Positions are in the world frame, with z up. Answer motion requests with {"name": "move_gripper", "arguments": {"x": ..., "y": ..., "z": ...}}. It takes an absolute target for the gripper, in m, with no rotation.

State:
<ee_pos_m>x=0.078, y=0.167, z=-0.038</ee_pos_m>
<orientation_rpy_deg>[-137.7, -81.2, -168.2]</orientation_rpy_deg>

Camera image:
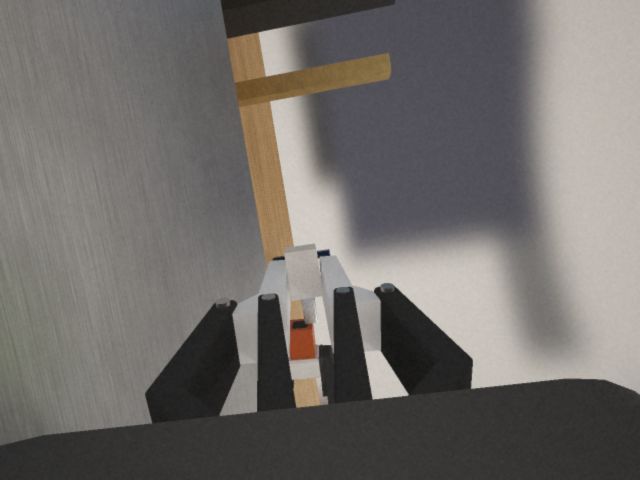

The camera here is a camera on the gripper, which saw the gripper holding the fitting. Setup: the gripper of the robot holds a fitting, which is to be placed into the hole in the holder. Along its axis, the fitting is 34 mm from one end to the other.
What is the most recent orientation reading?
[-137.7, -81.2, -168.2]
